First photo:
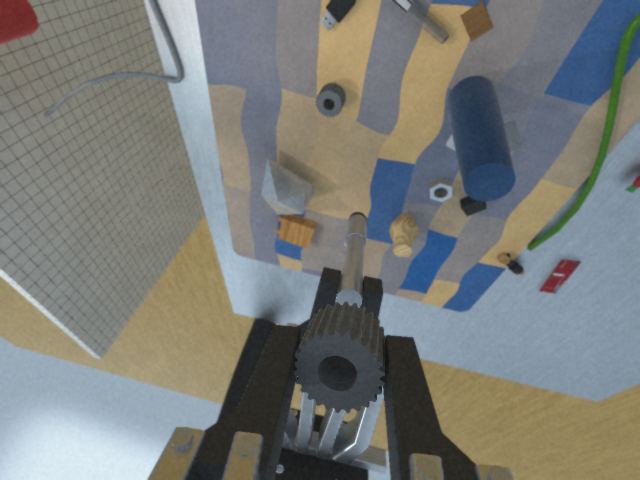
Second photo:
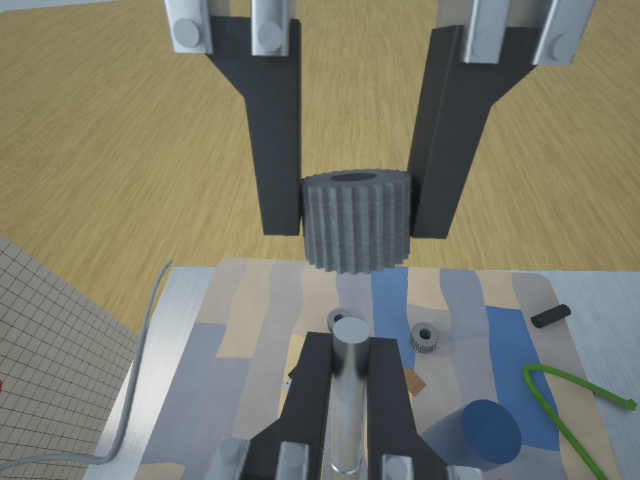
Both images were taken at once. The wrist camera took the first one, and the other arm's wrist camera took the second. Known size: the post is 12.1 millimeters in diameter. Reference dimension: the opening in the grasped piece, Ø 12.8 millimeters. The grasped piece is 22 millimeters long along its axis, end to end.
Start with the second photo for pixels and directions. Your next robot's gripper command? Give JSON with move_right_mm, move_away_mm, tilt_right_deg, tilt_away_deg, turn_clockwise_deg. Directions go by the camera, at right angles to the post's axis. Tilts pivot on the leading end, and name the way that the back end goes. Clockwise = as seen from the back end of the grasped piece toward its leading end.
{"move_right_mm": -0.2, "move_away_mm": -1.5, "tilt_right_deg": 5, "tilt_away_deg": -7, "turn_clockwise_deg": 0}
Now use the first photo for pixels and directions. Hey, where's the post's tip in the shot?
(349, 300)
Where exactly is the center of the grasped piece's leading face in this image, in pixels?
(346, 337)
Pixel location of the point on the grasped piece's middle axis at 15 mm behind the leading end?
(340, 361)
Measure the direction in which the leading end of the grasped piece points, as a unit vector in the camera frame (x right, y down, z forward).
[0.21, -0.24, 0.95]
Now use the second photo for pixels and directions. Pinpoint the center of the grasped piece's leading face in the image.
(356, 251)
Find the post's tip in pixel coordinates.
(351, 329)
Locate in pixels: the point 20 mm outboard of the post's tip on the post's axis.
(354, 278)
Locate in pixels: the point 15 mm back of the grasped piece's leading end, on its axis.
(354, 201)
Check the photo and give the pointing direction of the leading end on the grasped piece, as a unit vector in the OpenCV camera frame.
[0.08, 0.94, 0.34]
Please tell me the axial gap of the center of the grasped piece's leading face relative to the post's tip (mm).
28
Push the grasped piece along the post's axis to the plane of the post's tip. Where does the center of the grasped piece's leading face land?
(352, 326)
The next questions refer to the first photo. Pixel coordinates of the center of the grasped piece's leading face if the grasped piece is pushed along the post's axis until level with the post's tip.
(350, 297)
